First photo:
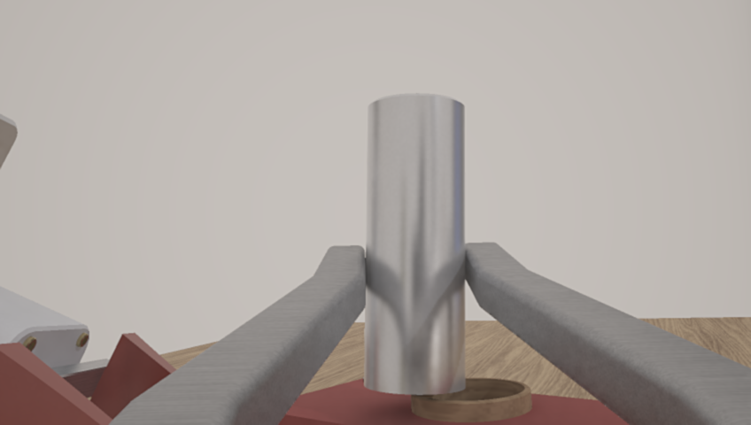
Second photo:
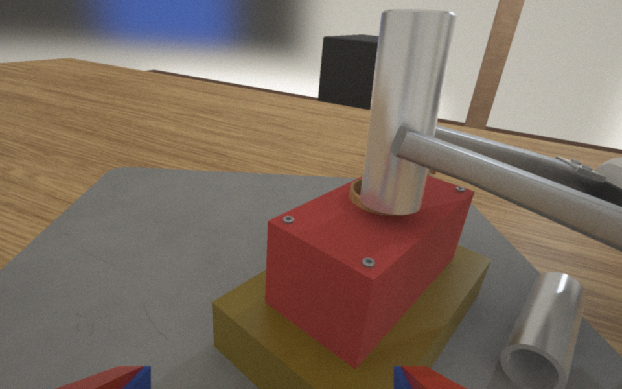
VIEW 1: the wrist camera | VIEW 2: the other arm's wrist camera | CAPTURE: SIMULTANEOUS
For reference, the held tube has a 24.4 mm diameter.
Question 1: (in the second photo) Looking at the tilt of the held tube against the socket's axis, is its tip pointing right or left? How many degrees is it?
Right, 2.7°
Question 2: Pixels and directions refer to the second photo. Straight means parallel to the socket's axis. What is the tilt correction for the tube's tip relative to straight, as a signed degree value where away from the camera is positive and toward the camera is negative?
+3.2°
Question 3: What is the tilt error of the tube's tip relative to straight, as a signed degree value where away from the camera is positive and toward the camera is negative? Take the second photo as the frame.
-3.2°
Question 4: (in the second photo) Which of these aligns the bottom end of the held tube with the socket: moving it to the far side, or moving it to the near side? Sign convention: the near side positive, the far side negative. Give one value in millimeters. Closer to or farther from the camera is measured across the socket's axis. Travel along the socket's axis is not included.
-12.8
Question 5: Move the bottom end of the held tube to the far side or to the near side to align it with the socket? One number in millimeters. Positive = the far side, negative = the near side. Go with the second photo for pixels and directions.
12.8
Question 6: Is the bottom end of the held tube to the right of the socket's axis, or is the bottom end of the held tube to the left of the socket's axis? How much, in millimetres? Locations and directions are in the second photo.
Right, 4.0 mm
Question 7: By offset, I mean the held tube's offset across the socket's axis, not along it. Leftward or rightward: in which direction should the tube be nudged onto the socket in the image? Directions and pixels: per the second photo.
Leftward
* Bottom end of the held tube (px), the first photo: (414, 385)
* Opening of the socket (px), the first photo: (469, 388)
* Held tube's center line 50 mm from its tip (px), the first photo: (415, 180)
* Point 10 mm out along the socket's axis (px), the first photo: (467, 346)
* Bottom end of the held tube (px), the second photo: (390, 201)
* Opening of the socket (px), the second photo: (382, 190)
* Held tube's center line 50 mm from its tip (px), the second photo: (409, 72)
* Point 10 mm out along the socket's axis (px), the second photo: (386, 169)
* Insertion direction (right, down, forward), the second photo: [-0.08, 0.89, 0.45]
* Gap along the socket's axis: 1.5 mm
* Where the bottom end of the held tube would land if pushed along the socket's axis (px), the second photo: (389, 204)
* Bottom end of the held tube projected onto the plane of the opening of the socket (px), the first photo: (414, 392)
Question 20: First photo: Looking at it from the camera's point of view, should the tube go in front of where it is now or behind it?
behind
